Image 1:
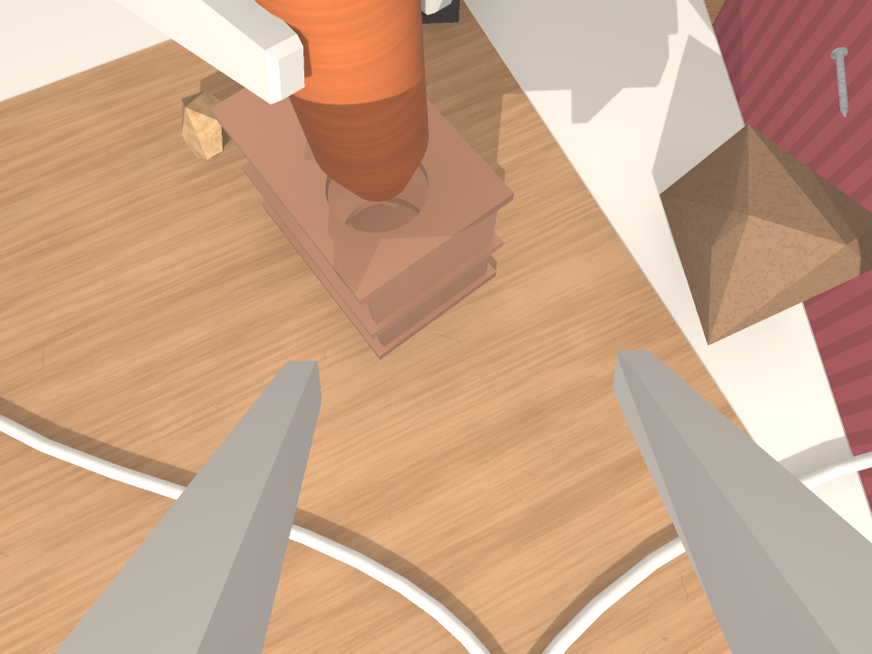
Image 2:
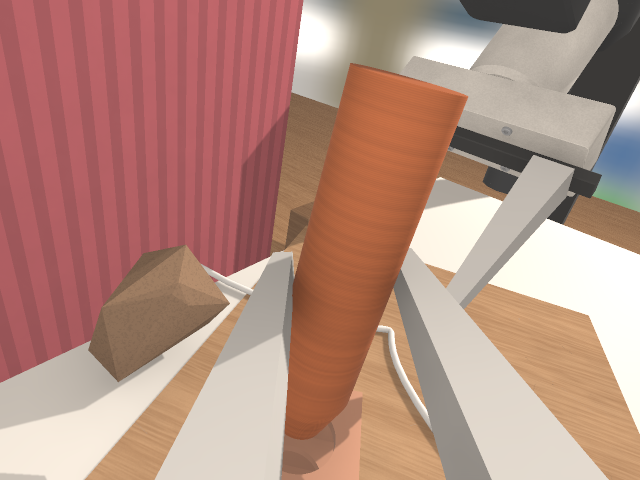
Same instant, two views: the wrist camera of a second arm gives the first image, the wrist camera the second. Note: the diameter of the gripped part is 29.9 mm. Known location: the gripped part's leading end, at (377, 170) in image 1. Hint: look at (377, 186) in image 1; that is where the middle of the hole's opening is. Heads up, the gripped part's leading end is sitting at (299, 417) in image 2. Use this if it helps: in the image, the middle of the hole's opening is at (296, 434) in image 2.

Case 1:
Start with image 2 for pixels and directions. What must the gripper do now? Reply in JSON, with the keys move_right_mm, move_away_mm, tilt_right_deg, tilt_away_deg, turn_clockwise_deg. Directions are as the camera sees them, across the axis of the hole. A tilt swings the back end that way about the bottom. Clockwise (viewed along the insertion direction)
{"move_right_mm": 0.6, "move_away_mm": -1.0, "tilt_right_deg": -4, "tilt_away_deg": -3, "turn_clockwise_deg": 0}
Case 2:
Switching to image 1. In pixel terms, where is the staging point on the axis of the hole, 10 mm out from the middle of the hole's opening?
(373, 166)
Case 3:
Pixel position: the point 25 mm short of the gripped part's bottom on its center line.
(365, 120)
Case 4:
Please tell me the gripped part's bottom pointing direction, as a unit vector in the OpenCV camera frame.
[0.02, 0.24, 0.97]
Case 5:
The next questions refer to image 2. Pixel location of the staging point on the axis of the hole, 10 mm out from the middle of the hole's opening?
(300, 417)
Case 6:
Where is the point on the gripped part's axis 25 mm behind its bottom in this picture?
(314, 369)
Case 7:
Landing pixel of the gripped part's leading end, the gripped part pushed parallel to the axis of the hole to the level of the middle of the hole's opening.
(295, 431)
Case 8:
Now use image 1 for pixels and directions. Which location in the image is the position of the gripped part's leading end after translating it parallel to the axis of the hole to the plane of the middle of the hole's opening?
(380, 187)
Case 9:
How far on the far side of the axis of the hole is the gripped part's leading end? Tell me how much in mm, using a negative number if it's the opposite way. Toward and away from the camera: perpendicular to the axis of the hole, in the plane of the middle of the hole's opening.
-0.6
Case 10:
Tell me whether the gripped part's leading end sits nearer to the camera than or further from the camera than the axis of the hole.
nearer
